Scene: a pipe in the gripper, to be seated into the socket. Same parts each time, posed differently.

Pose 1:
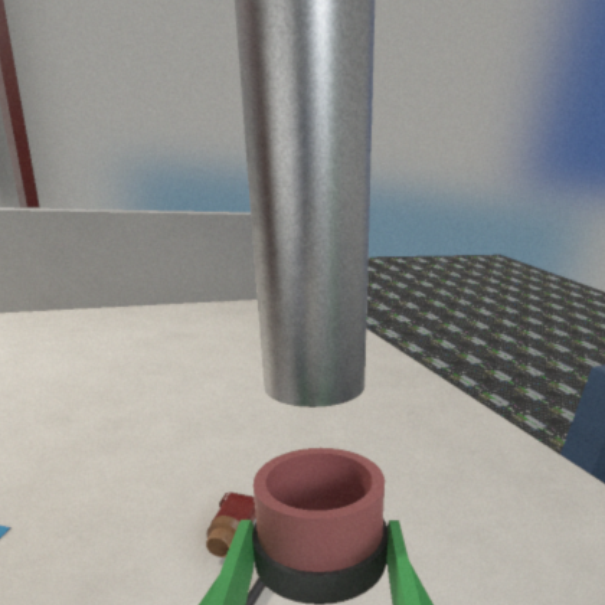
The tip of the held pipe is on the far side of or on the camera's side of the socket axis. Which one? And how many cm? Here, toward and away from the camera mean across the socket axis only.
0.2 cm to the camera's side

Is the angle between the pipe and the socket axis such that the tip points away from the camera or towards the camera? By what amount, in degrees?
0°

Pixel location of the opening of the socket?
(319, 479)

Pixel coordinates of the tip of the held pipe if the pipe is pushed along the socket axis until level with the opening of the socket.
(317, 484)

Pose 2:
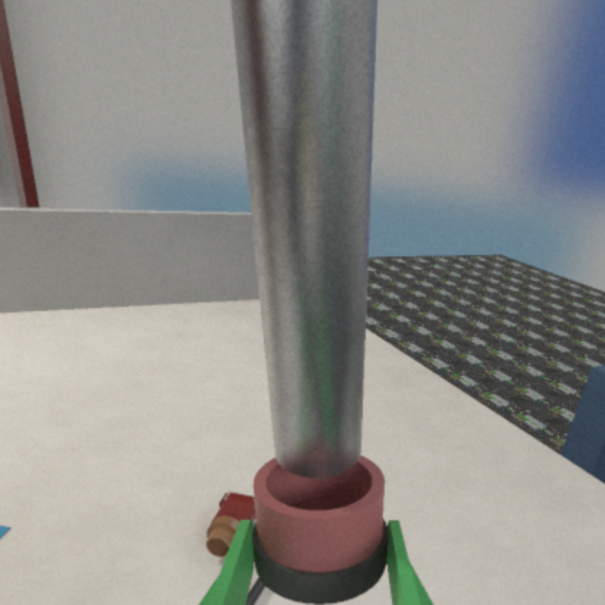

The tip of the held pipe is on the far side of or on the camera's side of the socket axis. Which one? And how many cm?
0.7 cm to the far side

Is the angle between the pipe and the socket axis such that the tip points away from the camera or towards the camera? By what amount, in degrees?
10° away

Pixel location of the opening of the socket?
(319, 479)

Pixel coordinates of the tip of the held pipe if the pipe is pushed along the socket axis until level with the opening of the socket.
(318, 464)

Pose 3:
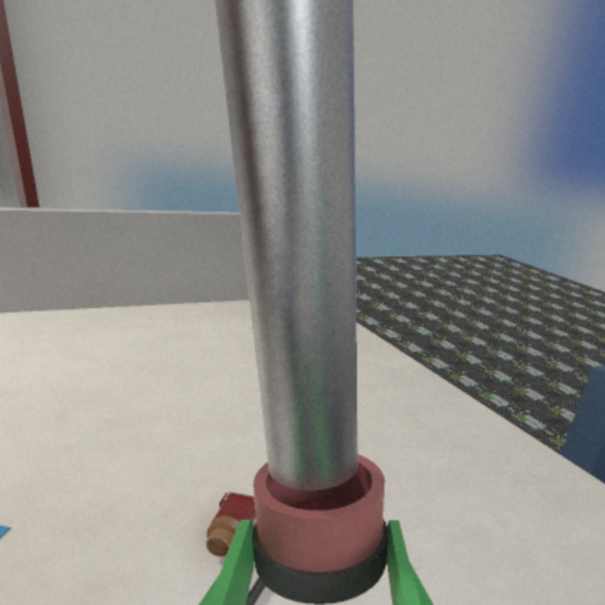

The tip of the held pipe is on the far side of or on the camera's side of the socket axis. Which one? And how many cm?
0.2 cm to the far side

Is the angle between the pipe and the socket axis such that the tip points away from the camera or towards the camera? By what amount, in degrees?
1° away

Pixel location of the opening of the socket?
(319, 479)

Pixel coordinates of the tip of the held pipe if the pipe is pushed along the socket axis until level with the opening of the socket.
(313, 474)

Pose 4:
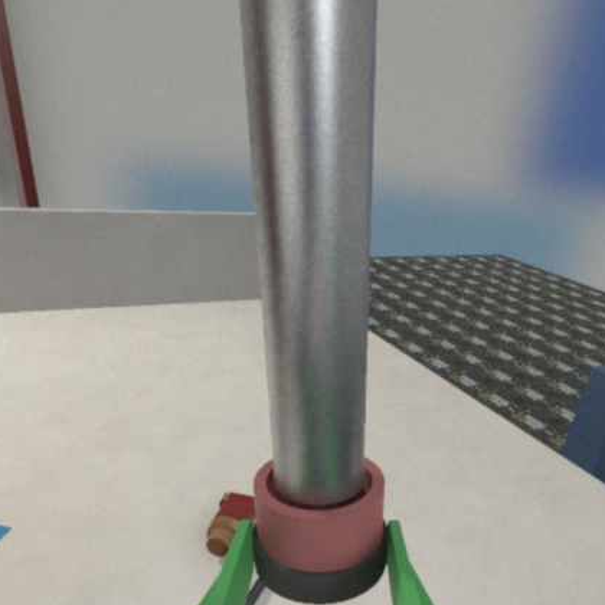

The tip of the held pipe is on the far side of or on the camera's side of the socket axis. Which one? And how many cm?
0.0 cm

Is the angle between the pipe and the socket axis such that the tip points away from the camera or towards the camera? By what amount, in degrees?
0°

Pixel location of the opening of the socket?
(319, 479)

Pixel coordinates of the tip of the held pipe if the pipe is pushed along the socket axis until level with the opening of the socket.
(319, 479)
